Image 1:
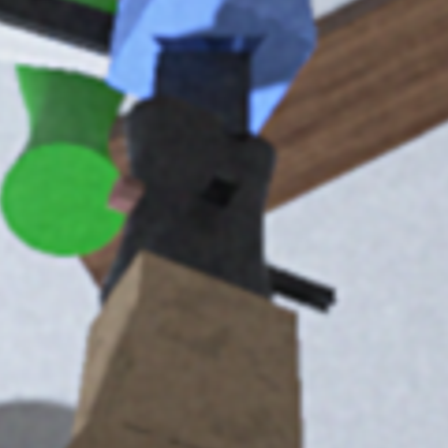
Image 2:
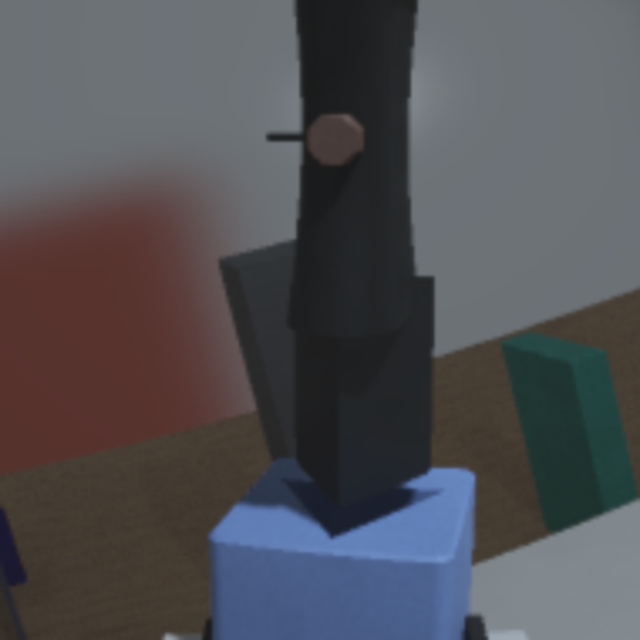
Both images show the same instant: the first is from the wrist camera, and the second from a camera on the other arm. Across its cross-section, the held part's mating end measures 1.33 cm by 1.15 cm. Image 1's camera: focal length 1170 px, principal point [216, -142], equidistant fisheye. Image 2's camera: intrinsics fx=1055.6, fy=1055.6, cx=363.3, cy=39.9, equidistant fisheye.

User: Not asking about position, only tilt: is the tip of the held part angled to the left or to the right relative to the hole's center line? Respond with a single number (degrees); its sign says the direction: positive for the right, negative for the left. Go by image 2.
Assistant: 0
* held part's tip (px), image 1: [204, 71]
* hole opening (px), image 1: [210, 63]
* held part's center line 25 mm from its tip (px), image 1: [198, 184]
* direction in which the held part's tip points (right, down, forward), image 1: [0.02, -0.40, 0.92]
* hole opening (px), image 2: [352, 501]
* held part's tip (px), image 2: [354, 482]
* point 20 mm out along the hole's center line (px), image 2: [355, 297]
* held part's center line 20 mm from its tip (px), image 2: [356, 274]
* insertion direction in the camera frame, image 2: [-0.01, 1.00, -0.07]
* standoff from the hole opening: 2.3 mm
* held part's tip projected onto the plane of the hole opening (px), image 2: [354, 504]
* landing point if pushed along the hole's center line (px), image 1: [204, 63]
